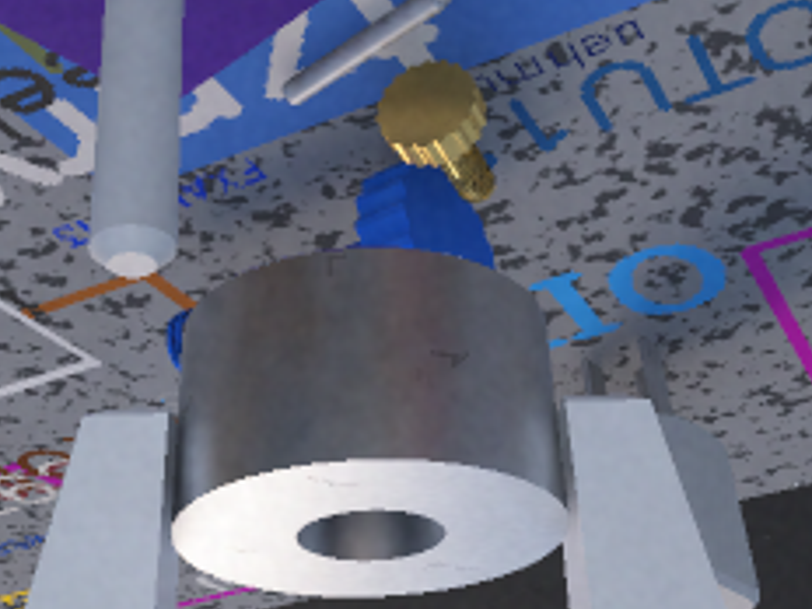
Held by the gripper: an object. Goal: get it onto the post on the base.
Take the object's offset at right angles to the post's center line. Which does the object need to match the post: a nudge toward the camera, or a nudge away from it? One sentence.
It needs a nudge away from the camera.

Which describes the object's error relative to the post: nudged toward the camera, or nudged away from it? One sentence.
It's nudged toward the camera.

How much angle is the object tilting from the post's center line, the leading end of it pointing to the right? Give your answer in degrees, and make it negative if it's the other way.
2

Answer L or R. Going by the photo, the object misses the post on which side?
R

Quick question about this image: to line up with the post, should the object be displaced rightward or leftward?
It should be displaced leftward.

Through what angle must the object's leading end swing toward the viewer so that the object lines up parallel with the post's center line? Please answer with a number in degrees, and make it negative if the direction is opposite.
-1
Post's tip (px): [132, 265]
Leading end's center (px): [364, 338]
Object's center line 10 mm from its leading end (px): [369, 479]
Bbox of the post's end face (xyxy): [107, 252, 156, 277]
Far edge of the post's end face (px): [133, 277]
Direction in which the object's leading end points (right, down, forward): [-0.03, -0.82, 0.56]
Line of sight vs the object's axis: 63 degrees
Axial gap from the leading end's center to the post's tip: 12.5 mm
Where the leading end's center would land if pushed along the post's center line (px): [354, 186]
